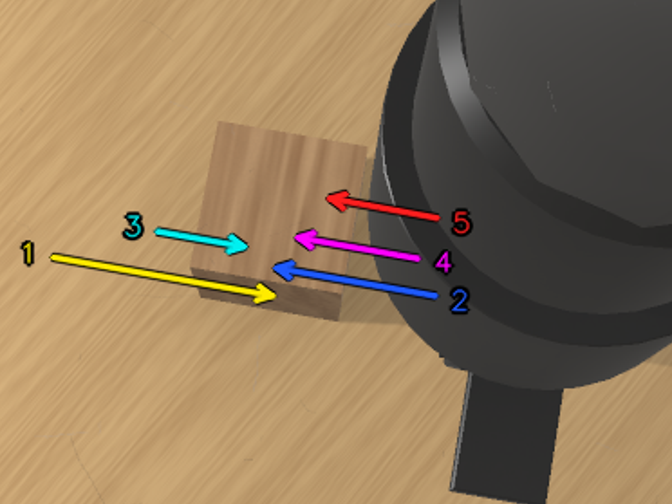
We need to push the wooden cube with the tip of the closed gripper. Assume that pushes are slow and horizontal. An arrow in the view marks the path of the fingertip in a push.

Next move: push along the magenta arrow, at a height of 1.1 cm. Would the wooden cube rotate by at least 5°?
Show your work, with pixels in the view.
The push goes from (417, 258) to (298, 237).
In the view, it goes mostly left.
The center of mass is at (280, 225). Projected to the push's height, it's at (281, 234).
The push's line passes through the center of mass.
Pushing left, through the center of mass, slides it with almost no turn.
Answer: No.
